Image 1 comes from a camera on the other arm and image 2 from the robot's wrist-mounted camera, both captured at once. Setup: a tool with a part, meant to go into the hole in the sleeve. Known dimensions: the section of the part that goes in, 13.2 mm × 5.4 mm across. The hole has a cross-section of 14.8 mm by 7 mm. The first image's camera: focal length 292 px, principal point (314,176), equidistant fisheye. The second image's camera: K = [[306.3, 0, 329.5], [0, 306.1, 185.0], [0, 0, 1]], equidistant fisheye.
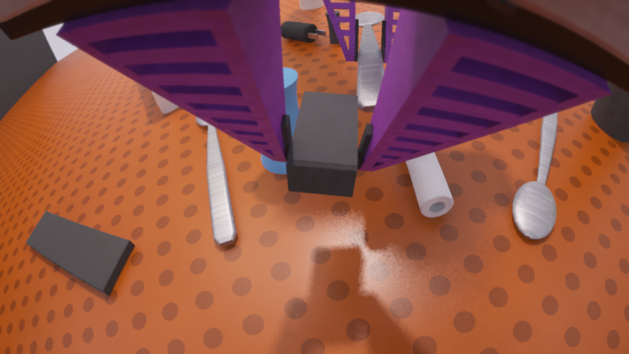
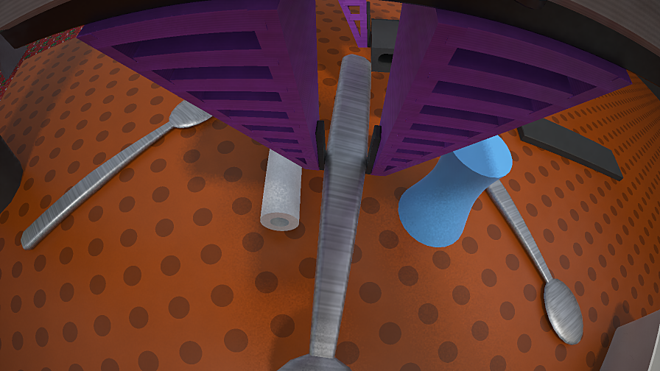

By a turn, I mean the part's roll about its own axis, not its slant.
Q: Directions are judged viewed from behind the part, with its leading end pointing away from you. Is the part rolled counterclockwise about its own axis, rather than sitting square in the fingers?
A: no
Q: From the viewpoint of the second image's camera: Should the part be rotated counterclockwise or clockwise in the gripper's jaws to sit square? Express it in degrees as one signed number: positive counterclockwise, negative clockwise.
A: 12
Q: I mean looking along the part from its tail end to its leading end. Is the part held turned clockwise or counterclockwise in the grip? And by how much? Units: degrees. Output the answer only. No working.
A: 12° clockwise
